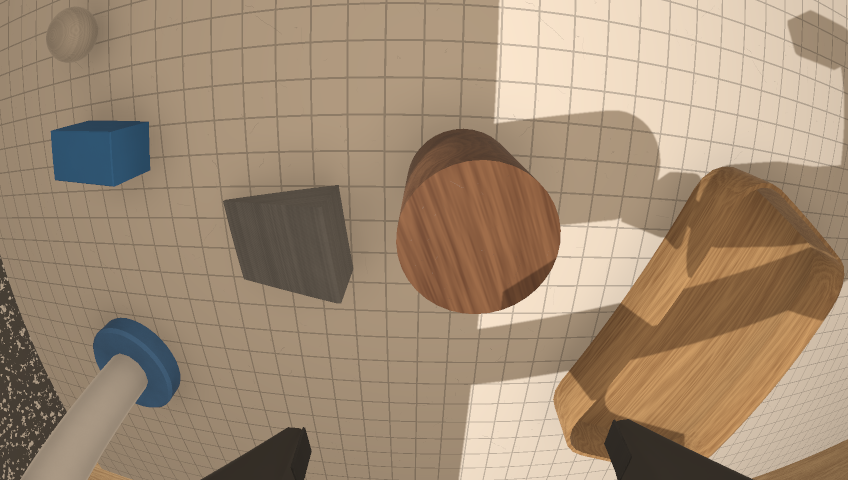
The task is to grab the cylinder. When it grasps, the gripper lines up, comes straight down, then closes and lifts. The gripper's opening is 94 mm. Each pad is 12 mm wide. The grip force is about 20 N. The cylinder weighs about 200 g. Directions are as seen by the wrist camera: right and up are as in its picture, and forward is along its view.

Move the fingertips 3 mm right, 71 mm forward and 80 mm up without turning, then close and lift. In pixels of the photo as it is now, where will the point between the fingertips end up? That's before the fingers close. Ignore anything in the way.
(456, 196)

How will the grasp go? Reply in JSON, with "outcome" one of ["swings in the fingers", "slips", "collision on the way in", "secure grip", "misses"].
{"outcome": "secure grip"}
